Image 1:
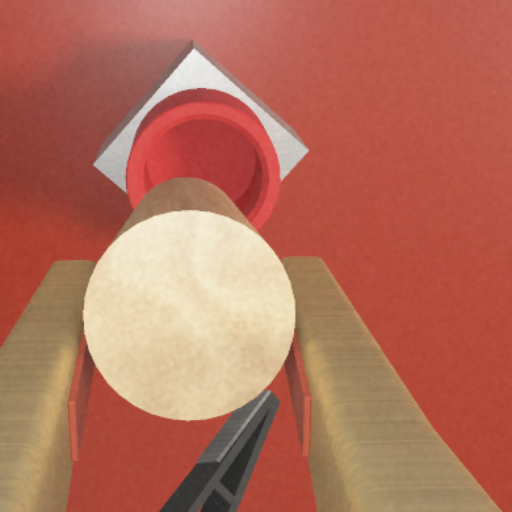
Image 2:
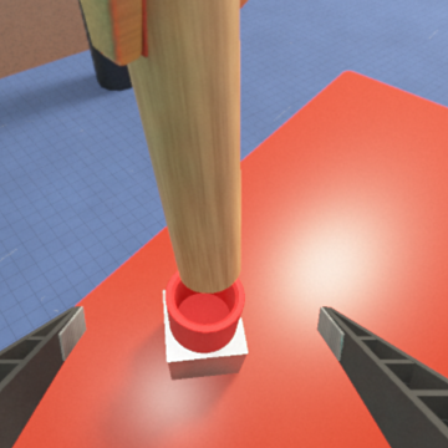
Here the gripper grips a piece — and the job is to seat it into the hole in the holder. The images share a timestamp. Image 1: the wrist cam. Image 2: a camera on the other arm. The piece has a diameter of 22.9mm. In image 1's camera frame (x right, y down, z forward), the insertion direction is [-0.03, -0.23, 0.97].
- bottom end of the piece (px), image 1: (185, 231)
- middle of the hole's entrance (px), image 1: (203, 179)
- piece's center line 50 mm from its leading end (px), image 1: (187, 260)
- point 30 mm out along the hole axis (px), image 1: (206, 208)
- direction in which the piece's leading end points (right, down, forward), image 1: [-0.03, -0.07, 1.00]
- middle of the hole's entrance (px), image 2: (205, 294)
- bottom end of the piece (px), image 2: (209, 267)
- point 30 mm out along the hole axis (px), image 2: (207, 256)
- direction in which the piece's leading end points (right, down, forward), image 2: [0.10, 0.61, 0.79]
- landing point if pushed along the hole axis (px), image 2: (206, 306)
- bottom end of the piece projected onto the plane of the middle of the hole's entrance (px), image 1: (185, 198)
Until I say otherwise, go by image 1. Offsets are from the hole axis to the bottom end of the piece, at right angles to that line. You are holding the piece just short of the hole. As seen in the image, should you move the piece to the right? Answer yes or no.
Yes
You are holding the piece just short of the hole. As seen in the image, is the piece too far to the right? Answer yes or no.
No
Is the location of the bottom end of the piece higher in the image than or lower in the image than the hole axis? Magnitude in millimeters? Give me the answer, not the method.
lower, 5 mm
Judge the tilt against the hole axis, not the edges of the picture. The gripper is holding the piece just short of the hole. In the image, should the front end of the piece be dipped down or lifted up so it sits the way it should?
up
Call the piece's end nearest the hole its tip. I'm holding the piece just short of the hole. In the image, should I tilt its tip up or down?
Up
